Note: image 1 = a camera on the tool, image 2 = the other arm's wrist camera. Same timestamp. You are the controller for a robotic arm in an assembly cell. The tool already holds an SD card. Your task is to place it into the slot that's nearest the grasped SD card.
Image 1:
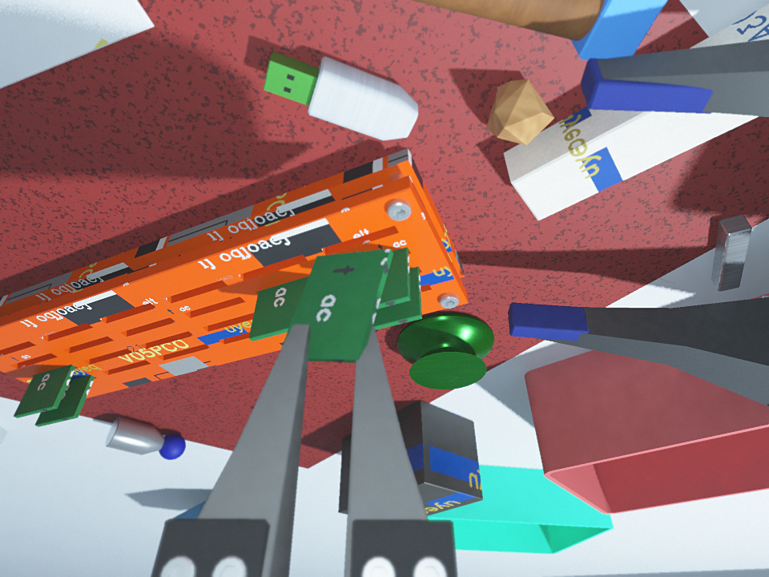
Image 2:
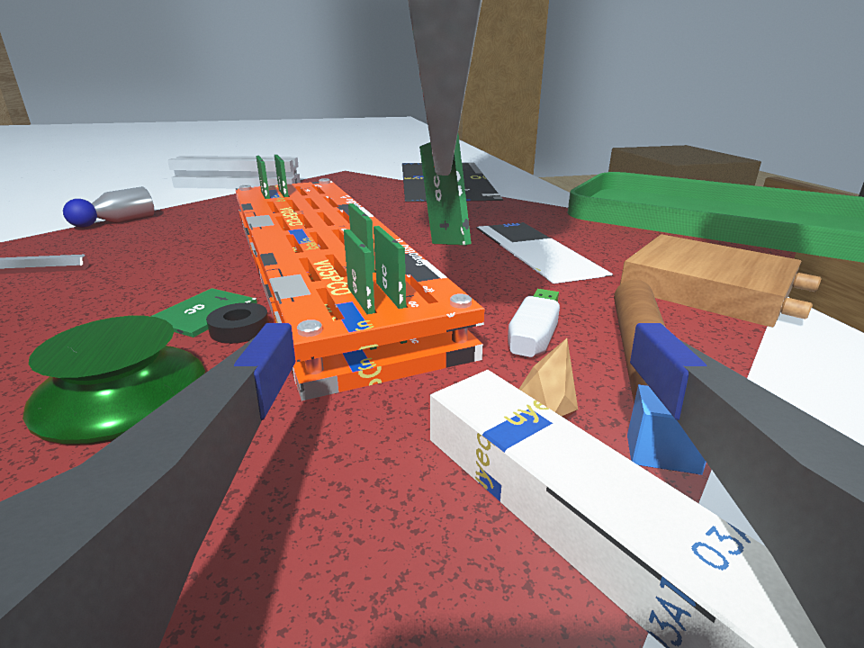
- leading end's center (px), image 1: (353, 254)
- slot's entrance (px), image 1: (359, 240)
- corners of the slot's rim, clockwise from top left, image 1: (321, 248), (394, 225), (399, 232), (326, 255)
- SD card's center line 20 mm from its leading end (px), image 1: (332, 317)
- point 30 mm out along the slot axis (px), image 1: (355, 320)
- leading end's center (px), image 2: (450, 244)
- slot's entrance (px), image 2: (418, 288)
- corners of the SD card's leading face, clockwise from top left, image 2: (432, 244), (437, 243), (471, 244), (465, 245)
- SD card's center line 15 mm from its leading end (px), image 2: (444, 196)
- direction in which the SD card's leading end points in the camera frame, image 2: [0.13, 0.96, 0.23]
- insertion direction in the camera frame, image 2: [0.00, 0.89, 0.46]
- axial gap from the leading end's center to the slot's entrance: 15 mm
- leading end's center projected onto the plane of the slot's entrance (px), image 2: (449, 287)
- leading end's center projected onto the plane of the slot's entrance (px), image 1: (355, 216)
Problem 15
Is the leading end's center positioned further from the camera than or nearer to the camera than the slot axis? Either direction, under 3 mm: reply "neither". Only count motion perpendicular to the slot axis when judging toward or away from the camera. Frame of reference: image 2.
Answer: neither
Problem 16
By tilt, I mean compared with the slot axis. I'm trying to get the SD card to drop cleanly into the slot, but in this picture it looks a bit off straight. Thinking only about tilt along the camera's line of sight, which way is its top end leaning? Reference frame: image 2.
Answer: Away from the camera
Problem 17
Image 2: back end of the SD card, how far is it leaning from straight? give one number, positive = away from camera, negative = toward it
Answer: +13.9°
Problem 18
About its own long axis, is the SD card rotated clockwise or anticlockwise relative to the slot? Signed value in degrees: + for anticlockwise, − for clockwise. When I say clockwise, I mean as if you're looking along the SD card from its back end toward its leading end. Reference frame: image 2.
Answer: 2.2
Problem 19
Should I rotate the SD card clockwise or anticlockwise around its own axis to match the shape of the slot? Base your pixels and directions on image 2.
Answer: clockwise
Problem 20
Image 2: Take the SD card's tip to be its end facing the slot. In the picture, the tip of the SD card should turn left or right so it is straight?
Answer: left
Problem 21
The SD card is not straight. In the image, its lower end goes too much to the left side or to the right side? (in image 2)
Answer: right
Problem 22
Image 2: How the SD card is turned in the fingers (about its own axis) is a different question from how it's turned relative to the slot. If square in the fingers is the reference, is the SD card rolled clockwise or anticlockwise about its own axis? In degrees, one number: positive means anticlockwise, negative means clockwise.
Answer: 27.5
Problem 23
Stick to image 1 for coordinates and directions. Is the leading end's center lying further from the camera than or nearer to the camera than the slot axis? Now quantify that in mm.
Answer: 10 mm nearer
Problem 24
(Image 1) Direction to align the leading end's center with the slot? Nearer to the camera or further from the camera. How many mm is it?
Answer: 10 mm further
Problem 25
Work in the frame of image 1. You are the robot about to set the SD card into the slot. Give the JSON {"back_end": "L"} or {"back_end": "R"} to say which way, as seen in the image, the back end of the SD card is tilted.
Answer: {"back_end": "L"}
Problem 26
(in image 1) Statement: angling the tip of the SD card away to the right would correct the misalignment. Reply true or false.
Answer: false
